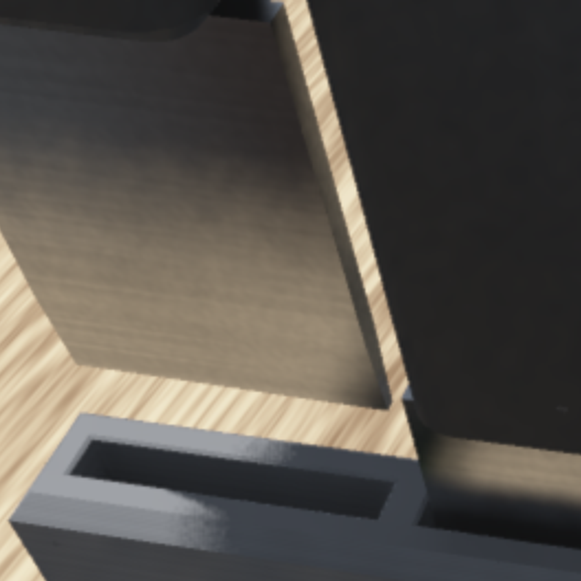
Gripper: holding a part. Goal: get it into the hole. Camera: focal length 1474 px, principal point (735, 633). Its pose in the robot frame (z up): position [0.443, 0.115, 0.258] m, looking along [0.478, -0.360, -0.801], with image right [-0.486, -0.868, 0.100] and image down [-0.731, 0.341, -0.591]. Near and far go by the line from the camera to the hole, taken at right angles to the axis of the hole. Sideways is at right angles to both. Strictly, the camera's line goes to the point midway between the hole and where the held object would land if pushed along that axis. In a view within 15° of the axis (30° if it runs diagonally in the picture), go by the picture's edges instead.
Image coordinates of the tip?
(232, 382)
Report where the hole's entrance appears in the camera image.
(230, 476)
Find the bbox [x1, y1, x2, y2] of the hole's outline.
[67, 436, 394, 517]
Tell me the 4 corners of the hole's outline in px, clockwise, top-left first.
(91, 436), (394, 479), (376, 517), (67, 472)
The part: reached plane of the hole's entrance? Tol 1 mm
no
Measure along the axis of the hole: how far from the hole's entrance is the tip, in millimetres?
13.2 mm
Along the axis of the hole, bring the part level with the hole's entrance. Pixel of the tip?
(275, 491)
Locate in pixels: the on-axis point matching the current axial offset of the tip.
(183, 367)
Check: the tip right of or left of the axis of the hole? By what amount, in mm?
right, 3.2 mm
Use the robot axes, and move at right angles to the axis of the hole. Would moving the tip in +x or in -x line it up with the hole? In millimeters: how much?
+x, 3.9 mm
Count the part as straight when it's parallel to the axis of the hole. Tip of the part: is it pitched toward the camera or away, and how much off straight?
Away, 3°
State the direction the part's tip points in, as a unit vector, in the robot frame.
[-0.03, -0.11, -0.99]
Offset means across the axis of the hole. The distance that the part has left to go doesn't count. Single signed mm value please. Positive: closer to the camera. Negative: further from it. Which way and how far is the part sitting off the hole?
3.8
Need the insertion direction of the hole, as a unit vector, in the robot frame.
[-0.07, -0.10, -0.99]
